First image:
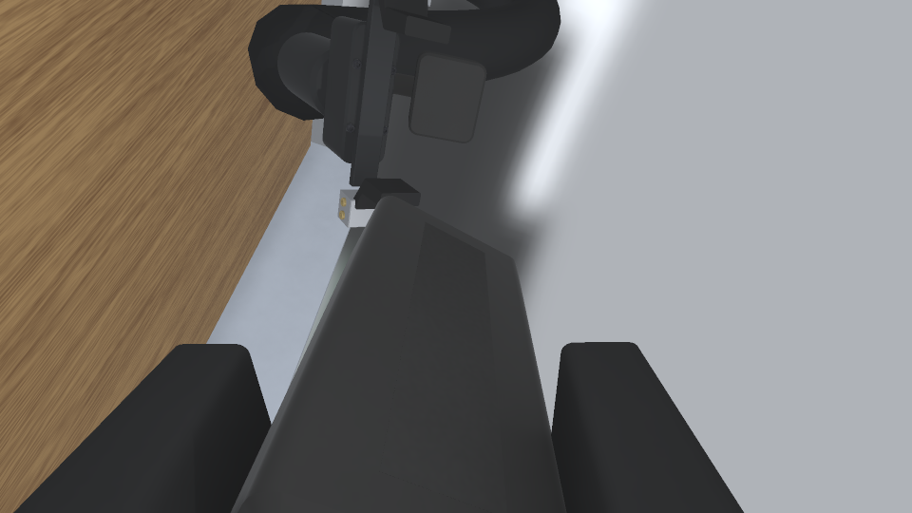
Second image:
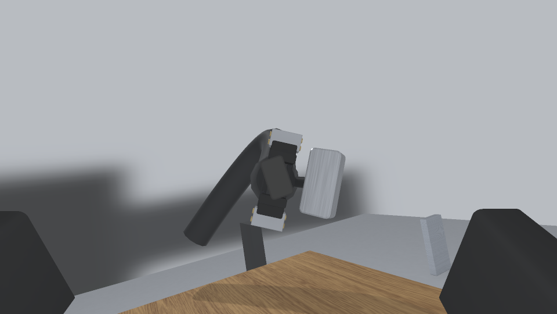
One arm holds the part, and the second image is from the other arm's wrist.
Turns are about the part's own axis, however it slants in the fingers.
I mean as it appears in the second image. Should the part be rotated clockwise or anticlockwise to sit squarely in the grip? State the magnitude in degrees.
clockwise, 31 deg
